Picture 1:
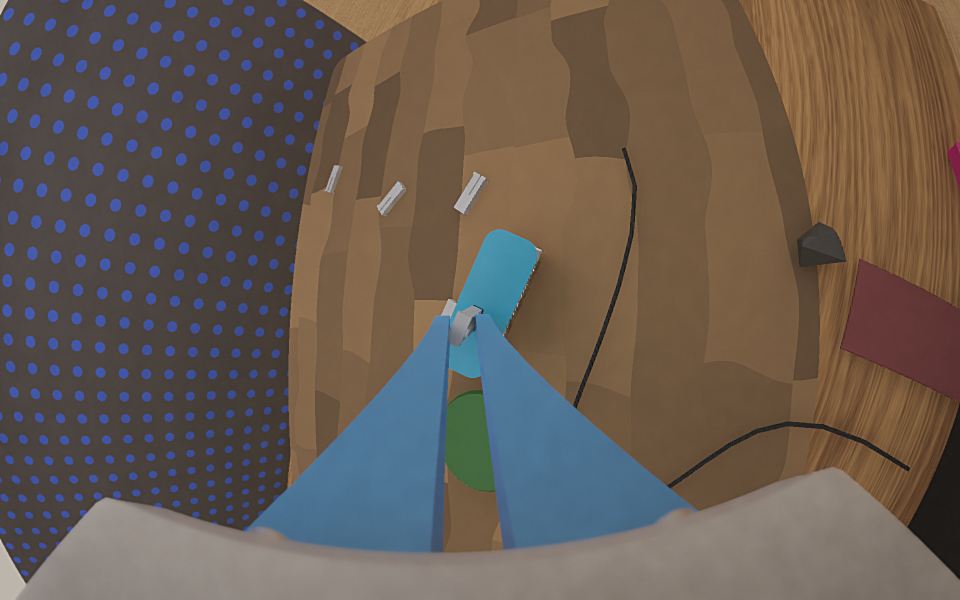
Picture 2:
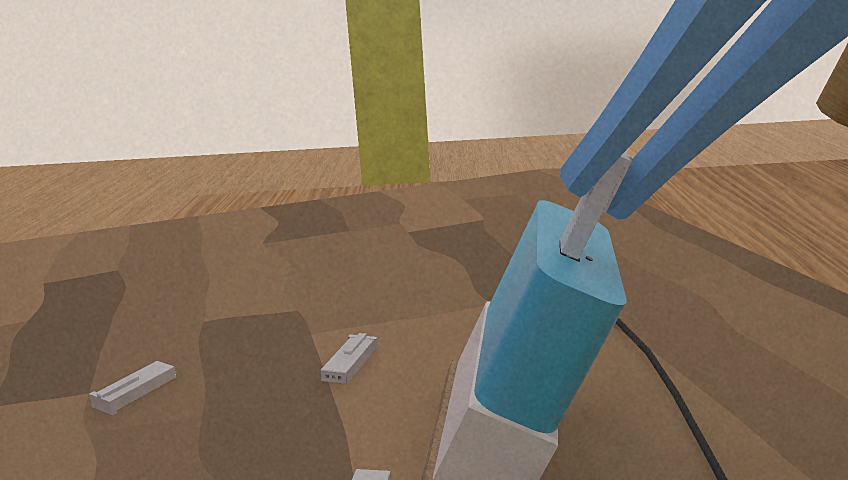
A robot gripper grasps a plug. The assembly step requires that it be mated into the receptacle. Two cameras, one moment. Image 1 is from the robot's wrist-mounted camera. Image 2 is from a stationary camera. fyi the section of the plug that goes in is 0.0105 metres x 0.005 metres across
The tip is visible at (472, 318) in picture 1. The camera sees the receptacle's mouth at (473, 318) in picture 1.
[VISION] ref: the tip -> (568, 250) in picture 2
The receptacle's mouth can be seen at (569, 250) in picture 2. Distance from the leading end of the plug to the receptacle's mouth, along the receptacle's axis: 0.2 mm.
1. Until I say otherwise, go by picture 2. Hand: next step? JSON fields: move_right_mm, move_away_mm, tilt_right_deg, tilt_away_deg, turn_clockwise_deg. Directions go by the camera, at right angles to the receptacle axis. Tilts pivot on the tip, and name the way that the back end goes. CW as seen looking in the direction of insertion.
{"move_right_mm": 0.3, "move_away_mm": 0.0, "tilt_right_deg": 0, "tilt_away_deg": 0, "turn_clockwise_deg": 0}
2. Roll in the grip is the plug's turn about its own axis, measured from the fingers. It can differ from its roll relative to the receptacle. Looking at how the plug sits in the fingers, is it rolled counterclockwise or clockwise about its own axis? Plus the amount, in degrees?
25.6° clockwise
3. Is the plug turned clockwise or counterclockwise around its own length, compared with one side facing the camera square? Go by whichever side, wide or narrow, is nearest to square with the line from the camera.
Counterclockwise
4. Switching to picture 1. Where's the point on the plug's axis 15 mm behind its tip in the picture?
(465, 323)
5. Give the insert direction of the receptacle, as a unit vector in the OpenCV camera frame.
[0.16, -0.09, 0.98]
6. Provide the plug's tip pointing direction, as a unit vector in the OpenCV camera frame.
[0.16, -0.09, 0.98]
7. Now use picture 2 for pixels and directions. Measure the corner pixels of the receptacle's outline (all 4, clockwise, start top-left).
(559, 239), (578, 248), (580, 262), (560, 254)
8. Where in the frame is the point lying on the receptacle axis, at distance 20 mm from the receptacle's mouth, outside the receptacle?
(602, 184)
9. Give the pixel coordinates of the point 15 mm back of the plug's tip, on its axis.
(593, 200)
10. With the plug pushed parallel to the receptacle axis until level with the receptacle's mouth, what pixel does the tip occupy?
(568, 250)
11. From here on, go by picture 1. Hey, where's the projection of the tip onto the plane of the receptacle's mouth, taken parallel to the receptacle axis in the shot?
(472, 318)
